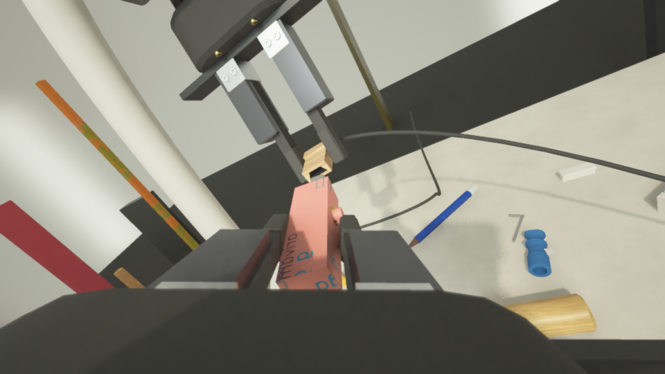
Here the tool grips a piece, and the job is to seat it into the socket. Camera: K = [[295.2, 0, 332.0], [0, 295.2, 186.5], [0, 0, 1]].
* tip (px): [318, 178]
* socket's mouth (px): [316, 172]
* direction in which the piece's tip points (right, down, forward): [-0.01, -0.49, 0.87]
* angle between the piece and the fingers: 21°
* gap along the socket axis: 9.7 mm
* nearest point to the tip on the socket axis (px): [315, 179]
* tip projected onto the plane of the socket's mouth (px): [319, 170]
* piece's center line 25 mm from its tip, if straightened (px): [314, 199]

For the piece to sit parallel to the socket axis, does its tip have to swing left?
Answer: no

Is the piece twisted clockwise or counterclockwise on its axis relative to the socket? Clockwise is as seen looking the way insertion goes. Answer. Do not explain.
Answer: clockwise

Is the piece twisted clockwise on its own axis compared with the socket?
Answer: yes

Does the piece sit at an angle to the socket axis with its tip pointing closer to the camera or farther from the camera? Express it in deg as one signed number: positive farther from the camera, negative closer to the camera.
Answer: 5

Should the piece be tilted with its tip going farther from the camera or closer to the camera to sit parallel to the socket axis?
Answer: closer
